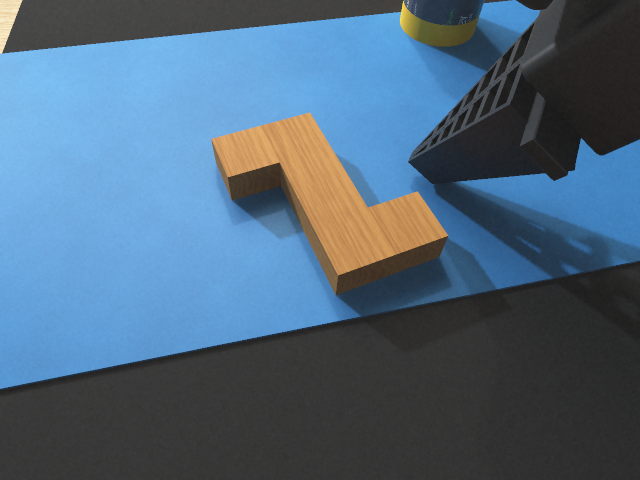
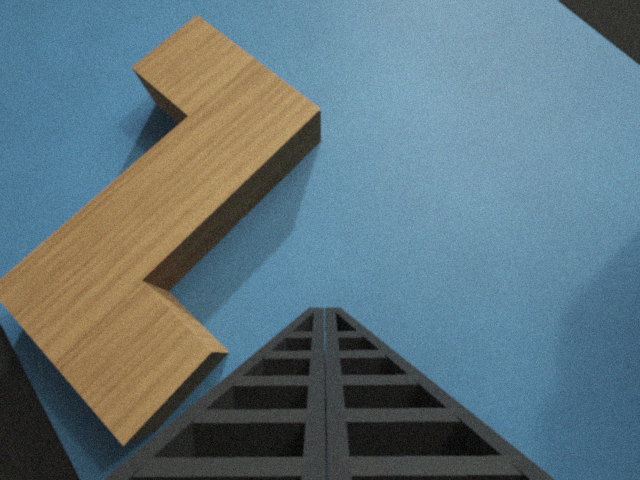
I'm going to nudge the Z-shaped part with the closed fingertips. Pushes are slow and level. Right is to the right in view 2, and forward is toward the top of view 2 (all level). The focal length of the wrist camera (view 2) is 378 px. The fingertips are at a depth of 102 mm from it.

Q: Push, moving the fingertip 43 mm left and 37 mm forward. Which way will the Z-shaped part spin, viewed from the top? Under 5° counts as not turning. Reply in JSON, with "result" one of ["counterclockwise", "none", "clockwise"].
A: {"result": "none"}

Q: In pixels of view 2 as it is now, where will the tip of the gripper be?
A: [181, 209]
